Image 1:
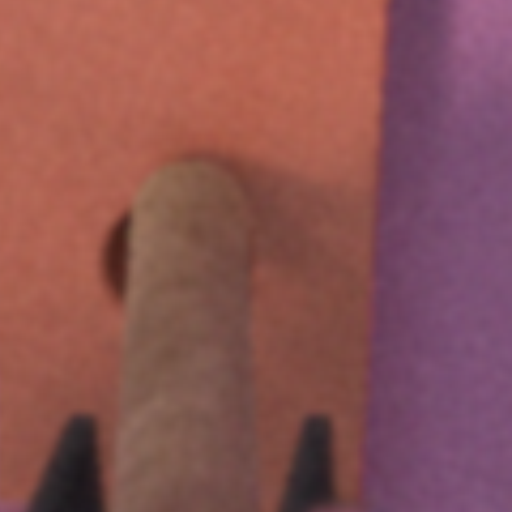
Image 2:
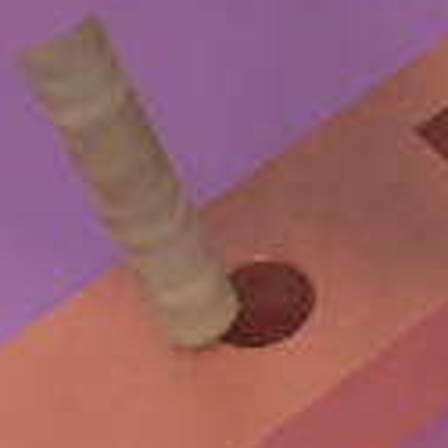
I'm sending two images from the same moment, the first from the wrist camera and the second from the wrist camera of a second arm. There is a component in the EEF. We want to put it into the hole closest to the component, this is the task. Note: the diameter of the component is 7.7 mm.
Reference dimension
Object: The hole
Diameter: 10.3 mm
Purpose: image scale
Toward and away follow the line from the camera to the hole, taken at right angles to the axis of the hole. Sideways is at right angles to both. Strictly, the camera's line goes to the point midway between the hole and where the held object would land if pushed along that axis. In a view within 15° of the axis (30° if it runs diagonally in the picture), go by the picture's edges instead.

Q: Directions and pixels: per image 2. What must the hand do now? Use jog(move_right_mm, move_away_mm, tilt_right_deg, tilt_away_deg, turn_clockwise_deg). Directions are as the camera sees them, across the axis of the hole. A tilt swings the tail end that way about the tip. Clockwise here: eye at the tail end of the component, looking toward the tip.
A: jog(5.6, 0.9, 3, -7, 0)
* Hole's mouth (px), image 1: [177, 266]
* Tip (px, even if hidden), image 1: [189, 206]
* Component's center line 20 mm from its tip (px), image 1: [188, 344]
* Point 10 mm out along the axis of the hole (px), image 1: [157, 334]
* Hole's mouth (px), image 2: [259, 301]
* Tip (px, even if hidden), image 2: [201, 319]
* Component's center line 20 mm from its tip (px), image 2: [132, 186]
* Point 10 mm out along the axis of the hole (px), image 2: [236, 243]
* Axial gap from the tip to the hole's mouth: 2 mm
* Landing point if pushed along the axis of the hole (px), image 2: [206, 329]
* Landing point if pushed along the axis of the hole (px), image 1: [193, 195]
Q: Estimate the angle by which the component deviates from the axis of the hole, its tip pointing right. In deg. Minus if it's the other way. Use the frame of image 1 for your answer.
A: -7
